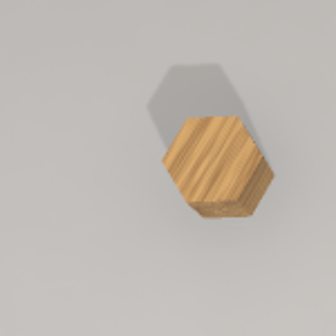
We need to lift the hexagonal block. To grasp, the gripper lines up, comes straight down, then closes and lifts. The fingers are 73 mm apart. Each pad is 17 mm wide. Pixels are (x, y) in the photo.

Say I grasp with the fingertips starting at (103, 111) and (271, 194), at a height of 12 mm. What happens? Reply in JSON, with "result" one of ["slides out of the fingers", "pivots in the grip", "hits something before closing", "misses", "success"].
{"result": "success"}
